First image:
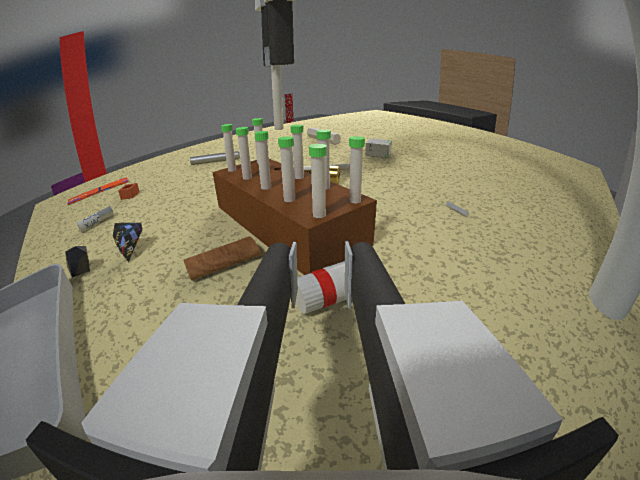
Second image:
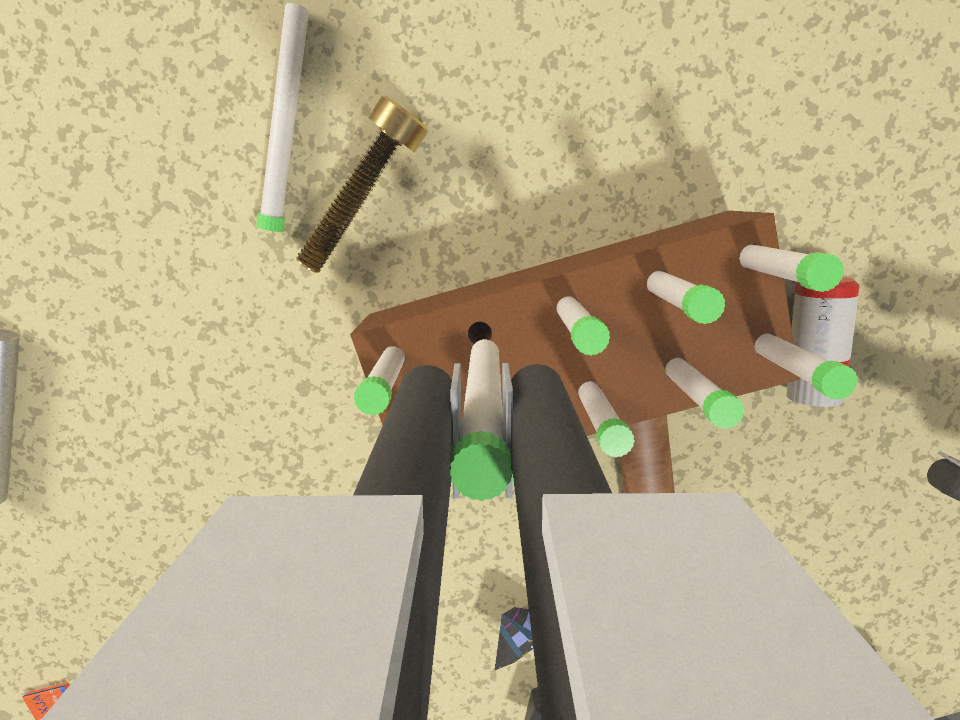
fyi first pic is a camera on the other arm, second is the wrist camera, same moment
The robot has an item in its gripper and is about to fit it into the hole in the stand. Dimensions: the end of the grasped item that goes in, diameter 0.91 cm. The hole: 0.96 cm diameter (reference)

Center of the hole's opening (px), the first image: (278, 168)
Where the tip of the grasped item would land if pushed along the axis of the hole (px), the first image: (281, 168)

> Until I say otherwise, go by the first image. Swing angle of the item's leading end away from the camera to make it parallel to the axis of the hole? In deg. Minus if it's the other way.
1.0

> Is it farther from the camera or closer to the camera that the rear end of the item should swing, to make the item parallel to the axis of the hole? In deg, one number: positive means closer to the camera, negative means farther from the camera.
1.0
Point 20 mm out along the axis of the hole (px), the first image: (277, 150)
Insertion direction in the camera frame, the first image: [0.02, 0.85, 0.53]
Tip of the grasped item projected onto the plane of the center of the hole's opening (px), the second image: (484, 325)
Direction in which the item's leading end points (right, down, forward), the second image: [0.02, -0.26, 0.97]
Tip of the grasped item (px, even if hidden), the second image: (485, 352)
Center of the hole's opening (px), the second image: (479, 333)
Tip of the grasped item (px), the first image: (279, 129)
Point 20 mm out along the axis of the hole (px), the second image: (479, 345)
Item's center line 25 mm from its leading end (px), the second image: (484, 373)
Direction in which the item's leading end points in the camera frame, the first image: [0.02, 0.86, 0.51]
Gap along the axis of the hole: 41.5 mm
